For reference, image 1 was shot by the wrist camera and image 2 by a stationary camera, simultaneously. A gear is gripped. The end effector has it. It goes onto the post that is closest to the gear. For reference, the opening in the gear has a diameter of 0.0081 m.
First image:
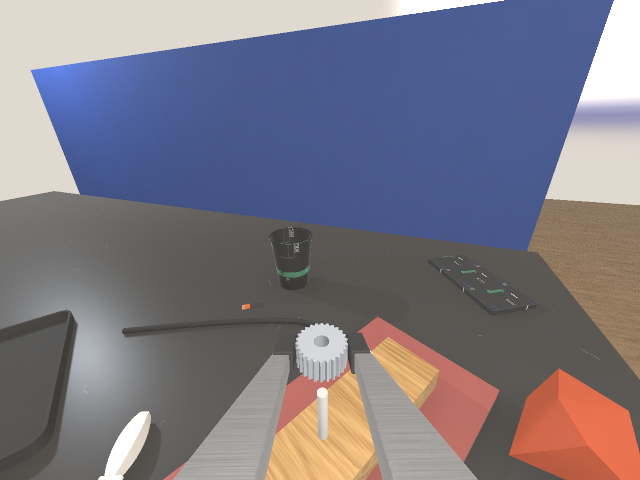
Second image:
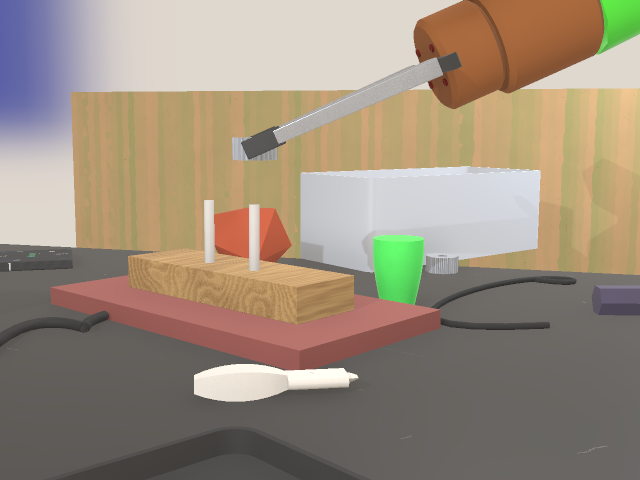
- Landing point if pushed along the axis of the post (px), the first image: (322, 393)
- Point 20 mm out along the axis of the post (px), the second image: (253, 171)
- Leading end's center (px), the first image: (321, 359)
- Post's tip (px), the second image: (254, 204)
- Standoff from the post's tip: 27 mm
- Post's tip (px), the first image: (322, 392)
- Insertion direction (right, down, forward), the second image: [-0.01, 0.99, 0.13]
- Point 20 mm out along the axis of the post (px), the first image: (321, 368)
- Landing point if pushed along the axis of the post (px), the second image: (255, 204)
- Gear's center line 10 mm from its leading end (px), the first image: (321, 345)
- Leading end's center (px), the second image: (254, 159)
